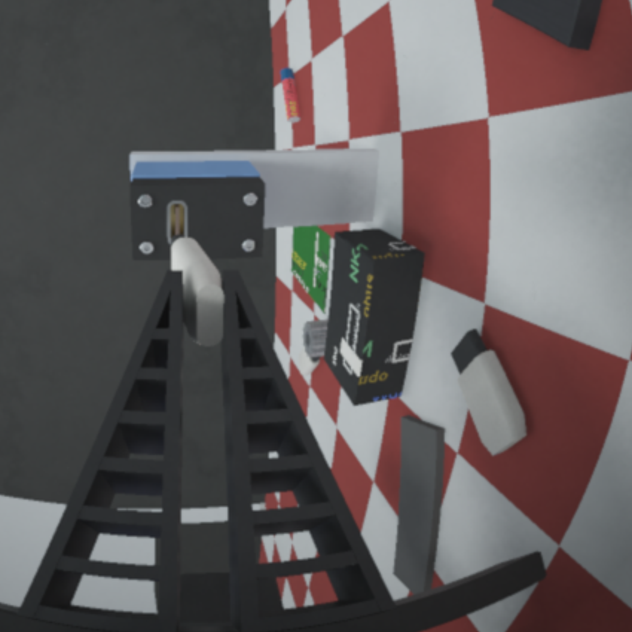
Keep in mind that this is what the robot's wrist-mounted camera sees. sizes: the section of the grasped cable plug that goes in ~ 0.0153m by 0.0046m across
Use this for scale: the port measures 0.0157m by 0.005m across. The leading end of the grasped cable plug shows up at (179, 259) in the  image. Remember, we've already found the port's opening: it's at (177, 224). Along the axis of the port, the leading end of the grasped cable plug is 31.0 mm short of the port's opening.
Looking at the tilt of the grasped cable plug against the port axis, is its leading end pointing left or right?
Left
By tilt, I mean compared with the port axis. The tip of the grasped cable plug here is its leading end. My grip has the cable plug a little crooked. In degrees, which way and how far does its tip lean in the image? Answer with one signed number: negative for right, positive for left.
8°
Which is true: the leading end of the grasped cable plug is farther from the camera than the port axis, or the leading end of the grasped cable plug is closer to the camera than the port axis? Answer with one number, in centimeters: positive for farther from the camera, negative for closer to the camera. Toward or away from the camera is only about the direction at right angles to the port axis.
-0.02
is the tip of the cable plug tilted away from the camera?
yes
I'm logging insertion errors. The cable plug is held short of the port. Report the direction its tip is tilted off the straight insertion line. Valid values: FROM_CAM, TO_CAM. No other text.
FROM_CAM
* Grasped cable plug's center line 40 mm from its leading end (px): (209, 315)
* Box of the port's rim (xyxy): [170, 203, 184, 244]
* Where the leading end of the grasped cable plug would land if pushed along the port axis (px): (177, 223)
